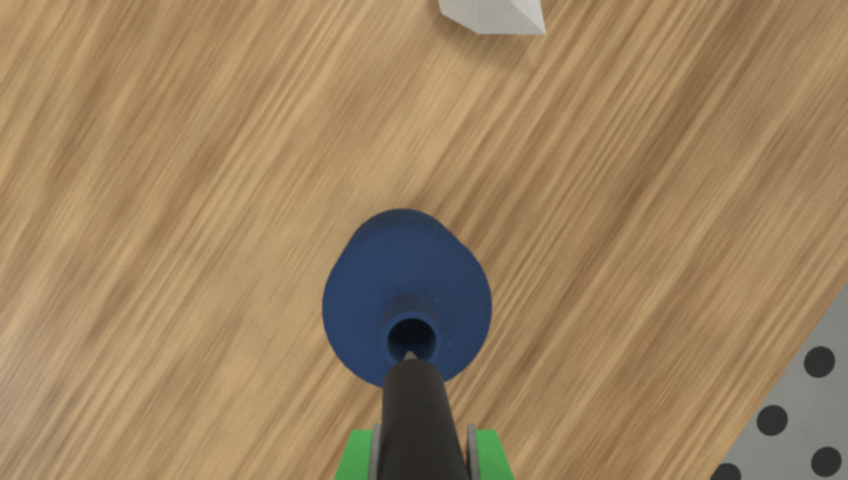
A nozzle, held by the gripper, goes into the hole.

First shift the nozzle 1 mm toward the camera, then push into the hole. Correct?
Yes. It's already straight, so go ahead.
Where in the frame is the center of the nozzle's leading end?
[409, 354]
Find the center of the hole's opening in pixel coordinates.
[411, 342]
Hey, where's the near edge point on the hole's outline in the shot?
[409, 318]
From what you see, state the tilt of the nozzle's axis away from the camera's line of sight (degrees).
17
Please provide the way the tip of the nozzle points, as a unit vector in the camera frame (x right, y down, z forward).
[-0.05, -0.11, 0.99]
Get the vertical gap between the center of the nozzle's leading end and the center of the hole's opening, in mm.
5
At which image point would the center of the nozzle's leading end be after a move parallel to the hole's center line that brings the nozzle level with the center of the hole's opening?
[409, 348]
